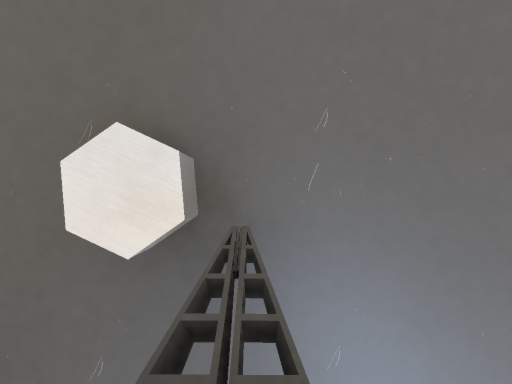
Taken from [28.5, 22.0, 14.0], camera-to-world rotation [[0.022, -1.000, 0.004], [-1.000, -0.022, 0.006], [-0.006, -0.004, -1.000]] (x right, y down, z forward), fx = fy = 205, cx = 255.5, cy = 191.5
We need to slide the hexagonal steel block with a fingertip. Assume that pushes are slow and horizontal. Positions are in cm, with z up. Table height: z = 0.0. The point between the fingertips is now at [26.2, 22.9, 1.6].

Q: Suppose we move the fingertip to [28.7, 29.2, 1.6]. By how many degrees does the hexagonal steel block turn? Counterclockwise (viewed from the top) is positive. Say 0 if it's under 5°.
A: 0
